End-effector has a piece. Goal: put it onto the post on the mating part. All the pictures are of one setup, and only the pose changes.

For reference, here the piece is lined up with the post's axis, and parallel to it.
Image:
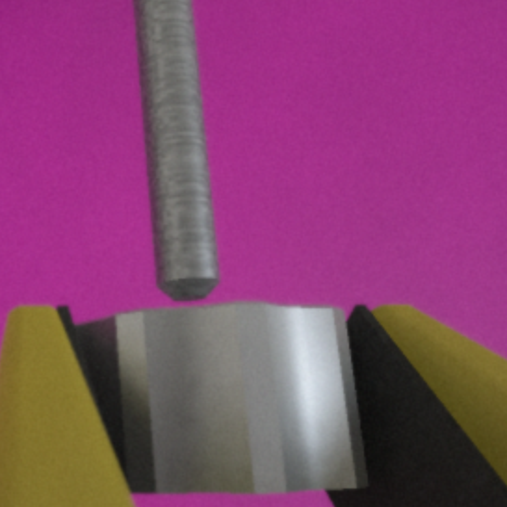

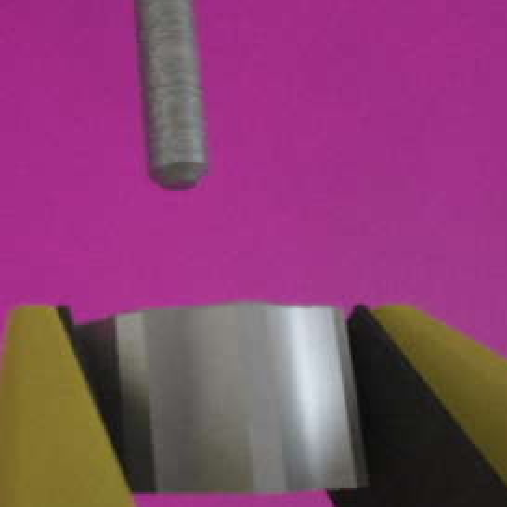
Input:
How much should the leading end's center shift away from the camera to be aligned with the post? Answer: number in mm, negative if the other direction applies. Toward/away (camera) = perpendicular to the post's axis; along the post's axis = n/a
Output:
0

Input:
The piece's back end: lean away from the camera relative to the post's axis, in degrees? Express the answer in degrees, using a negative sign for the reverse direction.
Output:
0

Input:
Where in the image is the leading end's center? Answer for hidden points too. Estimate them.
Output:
(191, 327)

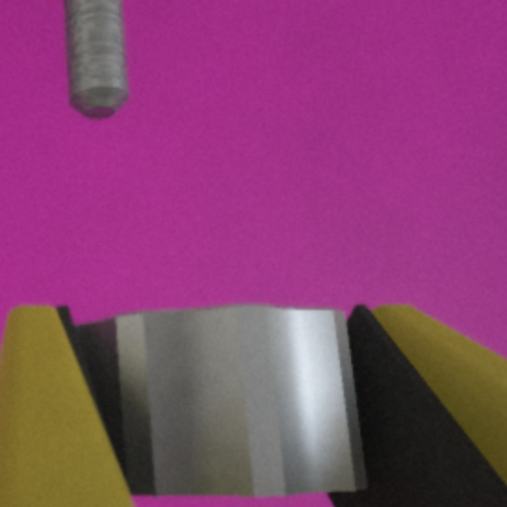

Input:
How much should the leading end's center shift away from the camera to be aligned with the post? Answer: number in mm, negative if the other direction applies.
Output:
-3

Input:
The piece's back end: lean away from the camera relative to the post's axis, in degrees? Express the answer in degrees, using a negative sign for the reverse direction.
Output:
0

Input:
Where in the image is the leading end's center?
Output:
(192, 327)
